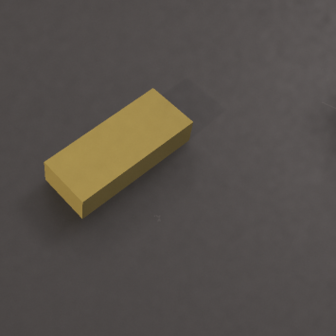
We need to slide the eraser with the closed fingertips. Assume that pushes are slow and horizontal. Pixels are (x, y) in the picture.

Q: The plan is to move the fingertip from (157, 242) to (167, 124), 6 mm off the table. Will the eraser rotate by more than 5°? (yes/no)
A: yes

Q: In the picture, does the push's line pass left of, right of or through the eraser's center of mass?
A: Right of it

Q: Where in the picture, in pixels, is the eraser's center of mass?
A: (119, 150)

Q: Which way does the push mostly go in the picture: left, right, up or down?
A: up
